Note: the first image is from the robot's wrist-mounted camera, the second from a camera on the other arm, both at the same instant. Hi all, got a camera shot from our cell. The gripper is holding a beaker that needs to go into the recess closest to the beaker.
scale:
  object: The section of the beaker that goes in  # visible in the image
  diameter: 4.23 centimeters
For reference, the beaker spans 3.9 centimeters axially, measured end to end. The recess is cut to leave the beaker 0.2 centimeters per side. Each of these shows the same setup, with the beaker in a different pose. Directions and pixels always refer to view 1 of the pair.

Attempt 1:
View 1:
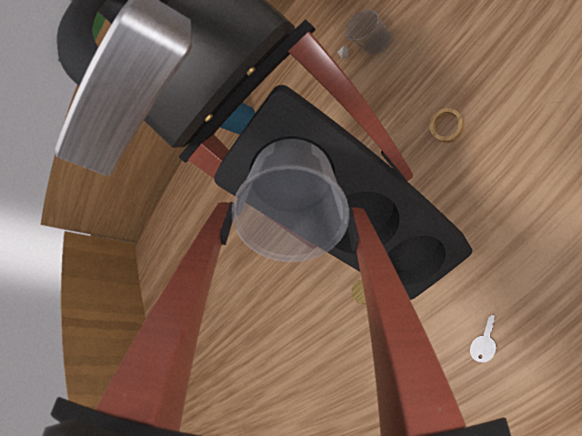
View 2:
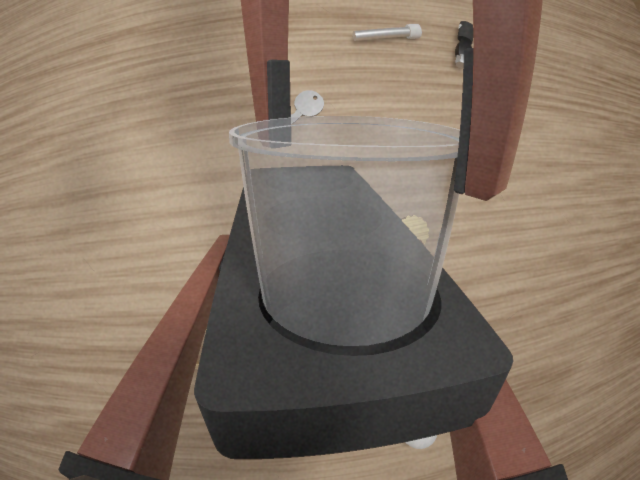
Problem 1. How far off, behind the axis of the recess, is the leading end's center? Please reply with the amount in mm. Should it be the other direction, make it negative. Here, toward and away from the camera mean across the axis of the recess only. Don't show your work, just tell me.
-1
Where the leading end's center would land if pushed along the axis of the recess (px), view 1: (292, 174)

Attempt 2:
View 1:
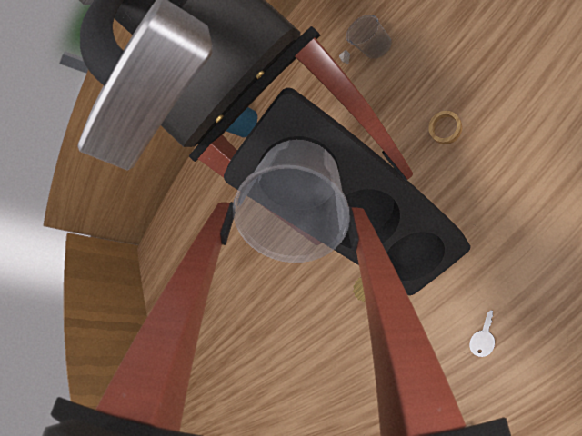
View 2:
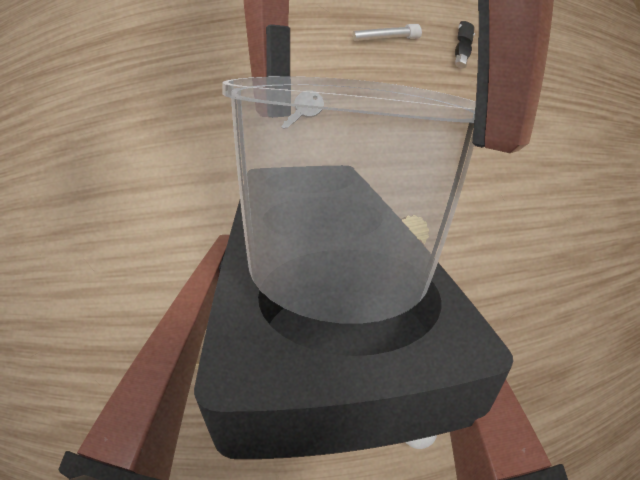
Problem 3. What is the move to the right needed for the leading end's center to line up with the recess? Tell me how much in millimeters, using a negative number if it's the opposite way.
0
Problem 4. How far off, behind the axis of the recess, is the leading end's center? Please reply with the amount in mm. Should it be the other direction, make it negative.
-4
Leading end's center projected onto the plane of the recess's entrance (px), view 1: (298, 168)
